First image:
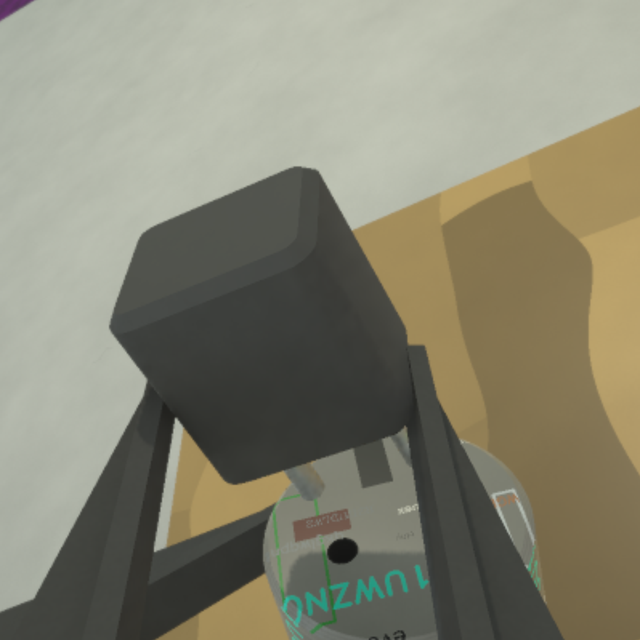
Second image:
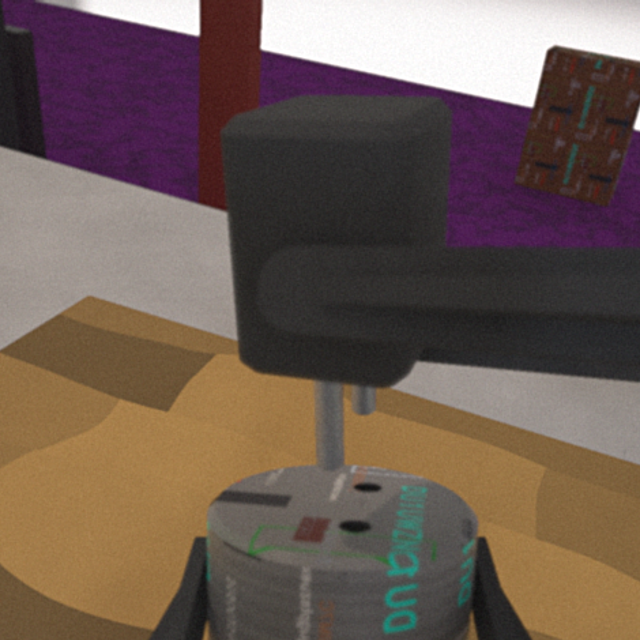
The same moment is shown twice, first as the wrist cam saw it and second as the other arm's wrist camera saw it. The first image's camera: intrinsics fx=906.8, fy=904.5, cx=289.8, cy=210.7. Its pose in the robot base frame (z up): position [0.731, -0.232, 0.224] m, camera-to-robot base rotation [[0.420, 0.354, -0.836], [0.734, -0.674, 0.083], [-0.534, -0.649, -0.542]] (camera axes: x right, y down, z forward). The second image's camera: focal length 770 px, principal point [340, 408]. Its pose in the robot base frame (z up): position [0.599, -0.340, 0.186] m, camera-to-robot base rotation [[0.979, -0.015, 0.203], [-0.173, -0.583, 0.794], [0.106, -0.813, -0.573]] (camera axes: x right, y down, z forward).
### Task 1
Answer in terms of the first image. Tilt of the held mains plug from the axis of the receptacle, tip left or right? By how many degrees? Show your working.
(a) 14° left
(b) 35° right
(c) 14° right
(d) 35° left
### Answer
Tip at [366, 475]
50 mm back along its center line: [217, 246]
If it were straight, that would be at [299, 219]
The difference has a component of 86.6 px left
At about 7.16 px/mm, that's 86.6 / 7.16 = 12.1 mm
Its rear end leans asin(12.1 / 50) = 14° that way, so its tip points right
Final answer: c

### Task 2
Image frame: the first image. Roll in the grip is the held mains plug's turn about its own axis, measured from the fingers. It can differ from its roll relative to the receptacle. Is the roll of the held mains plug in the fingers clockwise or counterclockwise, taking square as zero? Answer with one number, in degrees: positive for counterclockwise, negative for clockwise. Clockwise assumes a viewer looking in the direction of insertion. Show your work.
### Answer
Across its tip, its midline runs from [303, 495] to [431, 455]
Square in the fingers, that would run from [303, 498] to [431, 452]
So it's rolled about 3° clockwise
Final answer: -3

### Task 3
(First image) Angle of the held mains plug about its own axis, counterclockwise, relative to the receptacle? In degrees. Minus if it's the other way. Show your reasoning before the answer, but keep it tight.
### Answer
Across its tip, its midline runs from [303, 495] to [431, 455]
Matched to the receptacle, that would run from [303, 503] to [429, 447]
So it's rolled about 9° clockwise
Final answer: -9

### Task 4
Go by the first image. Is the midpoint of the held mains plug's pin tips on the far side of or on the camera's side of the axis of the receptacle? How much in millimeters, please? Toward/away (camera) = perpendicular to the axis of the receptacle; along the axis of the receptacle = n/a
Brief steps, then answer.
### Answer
The first image: tip at [366, 475], receptacle at [397, 537]
The second image: tip at [348, 436], receptacle at [361, 505]
Let g be the gap along the axis, d the offset away from the first image's camera, and s the offset to the right in the first image
s ≈ -2.5 mm
In the first image it looks 10.4 mm out along the axis: 0.66 g + 0.75 d + 0.01 s = 10.4
In the second image it looks 11.3 mm out along the axis: 0.93 g + 0.03 d + 0.36 s = 11.3
Solving: g = 13.0 mm, d = 2.4 mm
Final answer: 2.4 mm to the far side

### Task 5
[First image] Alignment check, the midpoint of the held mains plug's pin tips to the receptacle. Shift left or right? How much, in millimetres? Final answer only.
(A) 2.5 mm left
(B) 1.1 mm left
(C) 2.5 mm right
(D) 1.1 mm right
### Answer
C
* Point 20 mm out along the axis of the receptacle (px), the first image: [375, 452]
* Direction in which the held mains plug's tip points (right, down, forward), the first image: [0.45, 0.77, 0.44]
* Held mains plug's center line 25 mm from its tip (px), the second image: [346, 294]
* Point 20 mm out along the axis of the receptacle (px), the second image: [366, 393]
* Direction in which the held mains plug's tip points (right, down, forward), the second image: [0.02, 0.89, 0.46]
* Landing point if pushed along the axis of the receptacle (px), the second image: [345, 509]
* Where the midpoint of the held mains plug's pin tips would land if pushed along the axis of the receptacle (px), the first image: [380, 529]
